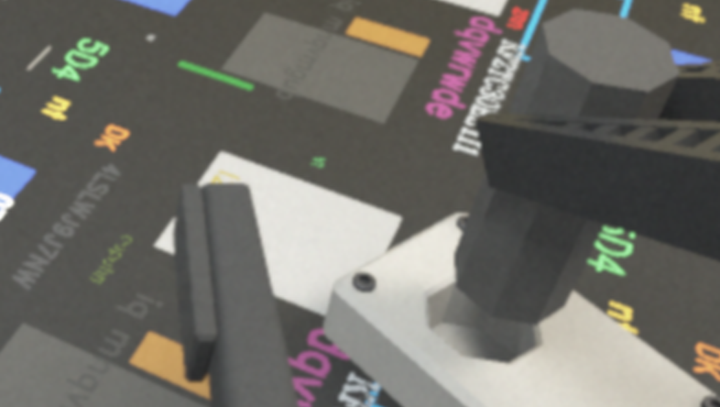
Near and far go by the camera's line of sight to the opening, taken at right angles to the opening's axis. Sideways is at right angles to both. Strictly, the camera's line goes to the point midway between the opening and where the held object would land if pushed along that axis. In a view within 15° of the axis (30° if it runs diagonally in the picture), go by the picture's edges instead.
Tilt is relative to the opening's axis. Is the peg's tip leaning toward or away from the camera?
It's leaning away from the camera.

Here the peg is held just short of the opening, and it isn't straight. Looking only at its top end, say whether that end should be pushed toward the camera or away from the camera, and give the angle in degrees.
Away from the camera, 2°

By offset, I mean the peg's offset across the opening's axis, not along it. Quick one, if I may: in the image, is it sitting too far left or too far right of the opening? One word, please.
right

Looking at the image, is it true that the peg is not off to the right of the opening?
No

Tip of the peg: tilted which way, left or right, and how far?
3° to the left

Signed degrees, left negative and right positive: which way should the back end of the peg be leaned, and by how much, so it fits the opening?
-3°

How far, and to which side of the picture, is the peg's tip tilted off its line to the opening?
3° to the left
